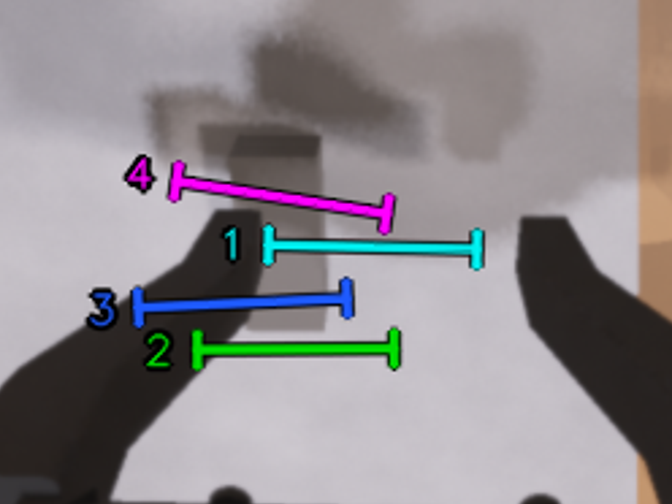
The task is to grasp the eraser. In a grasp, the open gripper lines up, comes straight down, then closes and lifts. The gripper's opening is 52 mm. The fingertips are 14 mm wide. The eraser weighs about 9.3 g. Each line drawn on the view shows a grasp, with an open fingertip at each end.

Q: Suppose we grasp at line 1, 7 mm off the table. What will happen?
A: A finger hits the eraser on the way in.
